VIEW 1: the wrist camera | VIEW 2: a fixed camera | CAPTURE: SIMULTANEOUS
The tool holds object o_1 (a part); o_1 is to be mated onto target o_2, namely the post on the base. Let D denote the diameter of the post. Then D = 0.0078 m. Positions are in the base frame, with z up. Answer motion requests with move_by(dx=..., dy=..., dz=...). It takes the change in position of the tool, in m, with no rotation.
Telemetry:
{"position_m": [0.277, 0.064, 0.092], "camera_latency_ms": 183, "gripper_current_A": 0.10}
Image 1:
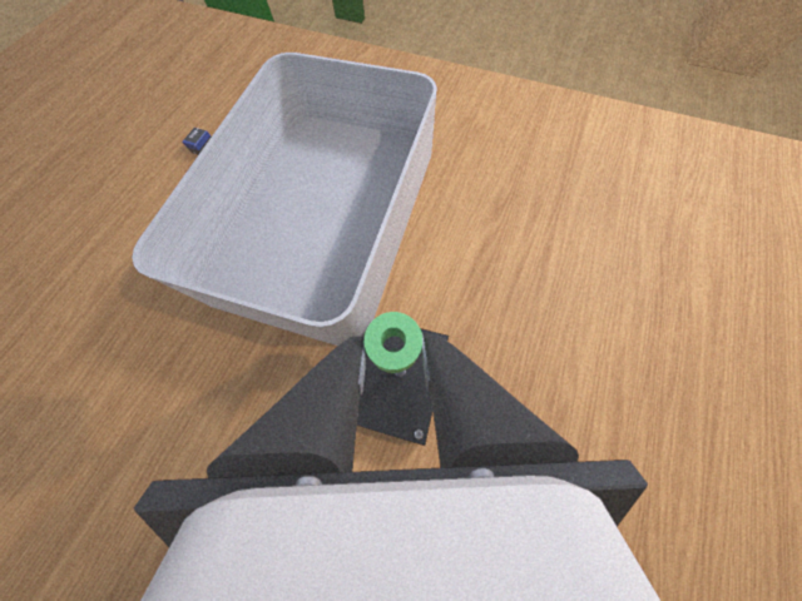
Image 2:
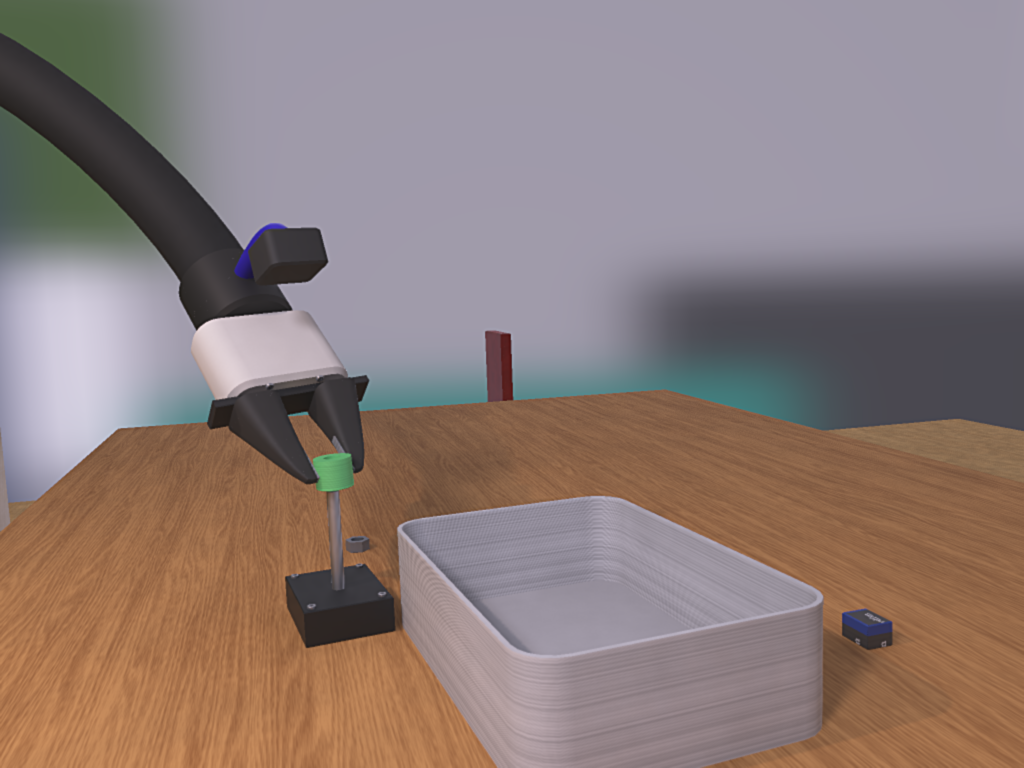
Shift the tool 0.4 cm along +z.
move_by(dx=0.000, dy=0.000, dz=0.004)
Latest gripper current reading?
0.10 A
